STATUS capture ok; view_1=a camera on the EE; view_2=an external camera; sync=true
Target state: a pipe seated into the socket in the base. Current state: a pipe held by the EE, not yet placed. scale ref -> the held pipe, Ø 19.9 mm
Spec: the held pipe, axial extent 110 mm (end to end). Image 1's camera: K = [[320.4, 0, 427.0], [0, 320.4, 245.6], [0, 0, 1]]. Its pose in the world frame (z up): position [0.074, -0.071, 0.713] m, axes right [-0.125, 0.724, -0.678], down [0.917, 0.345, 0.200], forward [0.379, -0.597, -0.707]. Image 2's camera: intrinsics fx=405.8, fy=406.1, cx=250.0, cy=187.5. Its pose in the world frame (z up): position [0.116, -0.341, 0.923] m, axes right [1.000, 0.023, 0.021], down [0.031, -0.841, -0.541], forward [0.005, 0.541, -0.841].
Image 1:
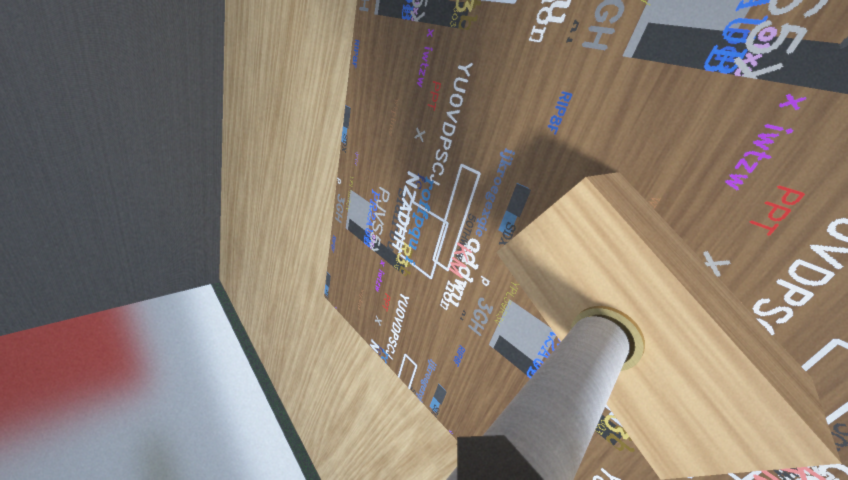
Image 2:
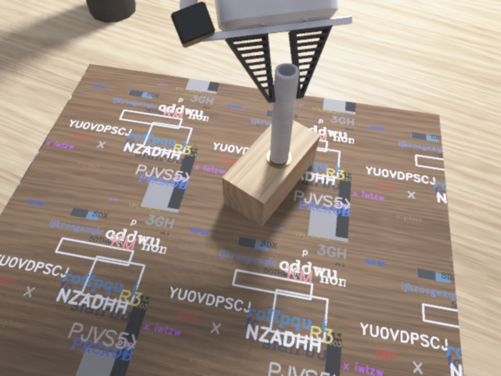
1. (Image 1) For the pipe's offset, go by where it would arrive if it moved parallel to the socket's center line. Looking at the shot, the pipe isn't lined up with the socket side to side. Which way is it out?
Left
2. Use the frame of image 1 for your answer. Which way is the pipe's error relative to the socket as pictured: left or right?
Left
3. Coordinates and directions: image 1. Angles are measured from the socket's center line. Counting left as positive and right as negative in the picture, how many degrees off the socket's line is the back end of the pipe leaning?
-2°
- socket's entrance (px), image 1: (604, 339)
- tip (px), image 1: (599, 341)
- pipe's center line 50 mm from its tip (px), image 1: (552, 416)
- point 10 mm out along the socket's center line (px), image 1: (596, 350)
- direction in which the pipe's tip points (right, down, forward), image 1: [0.65, -0.19, 0.74]
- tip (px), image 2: (279, 156)
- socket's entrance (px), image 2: (279, 157)
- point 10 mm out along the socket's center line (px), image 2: (279, 151)
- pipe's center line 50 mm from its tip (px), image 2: (282, 122)
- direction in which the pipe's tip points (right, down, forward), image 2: [0.00, 0.57, 0.82]
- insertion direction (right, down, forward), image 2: [-0.02, 0.54, 0.84]
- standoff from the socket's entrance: 0.3 cm
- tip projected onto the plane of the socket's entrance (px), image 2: (279, 158)
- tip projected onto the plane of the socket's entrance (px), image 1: (601, 338)
